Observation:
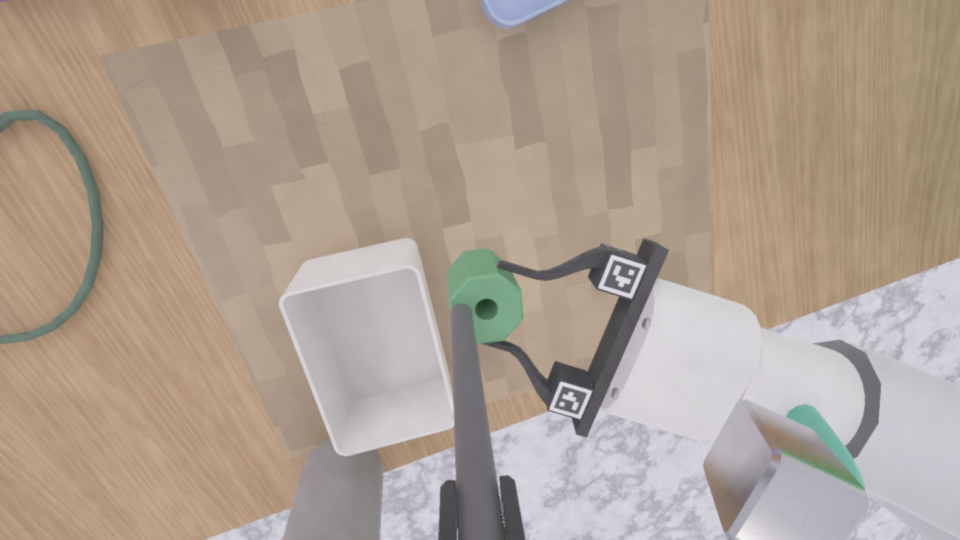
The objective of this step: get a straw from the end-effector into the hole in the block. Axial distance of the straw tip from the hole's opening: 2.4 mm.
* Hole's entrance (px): (486, 309)
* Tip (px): (461, 313)
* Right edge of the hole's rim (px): (497, 307)
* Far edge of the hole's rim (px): (488, 319)
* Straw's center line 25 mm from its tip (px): (463, 340)
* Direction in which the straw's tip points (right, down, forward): [-0.08, -0.30, 0.95]
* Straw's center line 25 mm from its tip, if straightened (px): (464, 340)
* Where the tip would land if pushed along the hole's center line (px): (460, 311)
